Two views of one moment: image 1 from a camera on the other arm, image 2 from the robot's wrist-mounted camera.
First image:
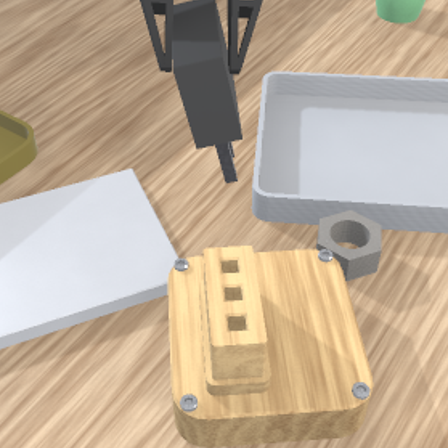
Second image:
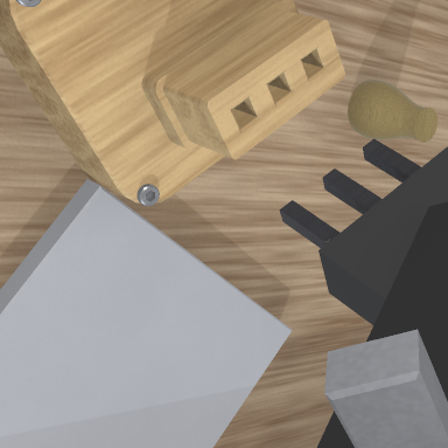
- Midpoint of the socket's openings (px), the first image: (233, 292)
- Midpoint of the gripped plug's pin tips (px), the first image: (228, 154)
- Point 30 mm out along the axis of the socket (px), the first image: (234, 227)
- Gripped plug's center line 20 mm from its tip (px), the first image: (214, 101)
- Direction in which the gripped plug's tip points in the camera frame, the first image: [0.23, 0.74, 0.64]
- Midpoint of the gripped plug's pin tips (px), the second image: (329, 178)
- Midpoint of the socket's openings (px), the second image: (281, 88)
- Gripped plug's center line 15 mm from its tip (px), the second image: (380, 211)
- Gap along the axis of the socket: 40.2 mm
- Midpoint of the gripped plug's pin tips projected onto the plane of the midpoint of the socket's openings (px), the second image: (216, 134)
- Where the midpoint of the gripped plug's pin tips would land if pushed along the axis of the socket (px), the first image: (228, 244)
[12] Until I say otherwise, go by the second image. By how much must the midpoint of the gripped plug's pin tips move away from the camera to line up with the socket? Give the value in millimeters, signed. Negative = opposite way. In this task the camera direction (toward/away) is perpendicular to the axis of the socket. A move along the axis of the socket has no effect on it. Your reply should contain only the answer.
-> 14.7
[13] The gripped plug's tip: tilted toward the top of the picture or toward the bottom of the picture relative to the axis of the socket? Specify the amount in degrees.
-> 10 deg up
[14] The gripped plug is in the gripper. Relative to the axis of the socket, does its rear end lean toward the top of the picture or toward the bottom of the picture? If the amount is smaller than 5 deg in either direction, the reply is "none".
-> Down
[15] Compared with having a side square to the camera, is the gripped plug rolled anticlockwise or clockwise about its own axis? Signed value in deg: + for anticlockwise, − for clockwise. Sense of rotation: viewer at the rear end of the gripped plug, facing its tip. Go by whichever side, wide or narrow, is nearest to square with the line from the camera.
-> -31
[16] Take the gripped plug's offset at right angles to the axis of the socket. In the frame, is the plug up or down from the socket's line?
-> It's down from the line in the frame.
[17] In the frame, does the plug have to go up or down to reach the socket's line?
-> It has to go up in the frame.
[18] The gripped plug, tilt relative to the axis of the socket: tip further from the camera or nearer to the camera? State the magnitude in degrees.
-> 7 deg nearer
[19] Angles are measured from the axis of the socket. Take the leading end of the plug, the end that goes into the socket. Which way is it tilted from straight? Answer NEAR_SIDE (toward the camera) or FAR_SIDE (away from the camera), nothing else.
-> NEAR_SIDE
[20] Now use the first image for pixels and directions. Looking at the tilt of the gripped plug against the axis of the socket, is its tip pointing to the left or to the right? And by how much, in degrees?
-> 12 deg right
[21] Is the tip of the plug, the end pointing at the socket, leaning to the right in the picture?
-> Yes
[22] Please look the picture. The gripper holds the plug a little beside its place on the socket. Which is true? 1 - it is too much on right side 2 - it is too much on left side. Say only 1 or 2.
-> 2
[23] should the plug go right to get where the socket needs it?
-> yes
